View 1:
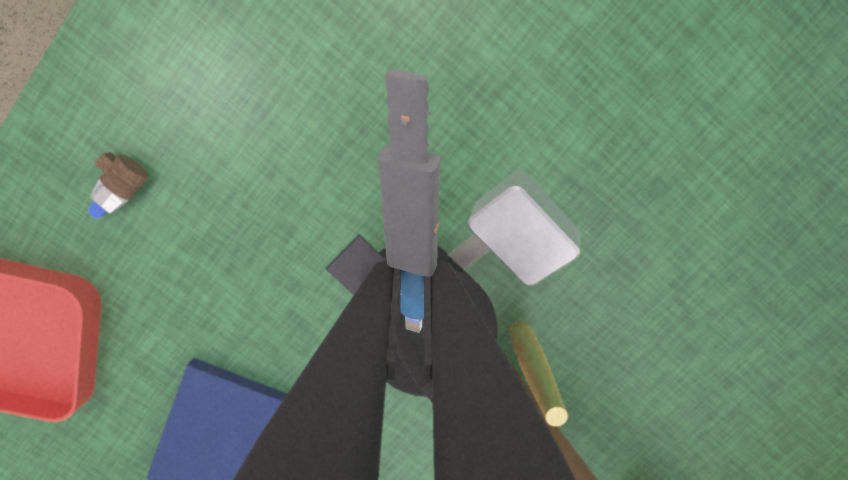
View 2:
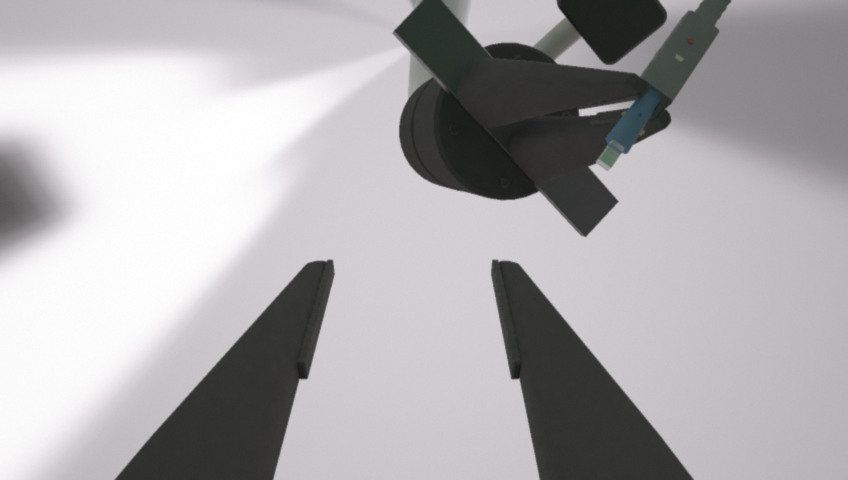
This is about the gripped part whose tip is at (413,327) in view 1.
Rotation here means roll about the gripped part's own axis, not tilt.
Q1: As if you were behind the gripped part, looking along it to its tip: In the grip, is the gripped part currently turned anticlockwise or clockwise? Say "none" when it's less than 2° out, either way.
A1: clockwise
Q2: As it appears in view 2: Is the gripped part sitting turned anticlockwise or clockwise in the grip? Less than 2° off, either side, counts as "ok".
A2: anticlockwise
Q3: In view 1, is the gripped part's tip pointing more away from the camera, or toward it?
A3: away
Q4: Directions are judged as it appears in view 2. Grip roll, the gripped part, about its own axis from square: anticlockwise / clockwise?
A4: anticlockwise
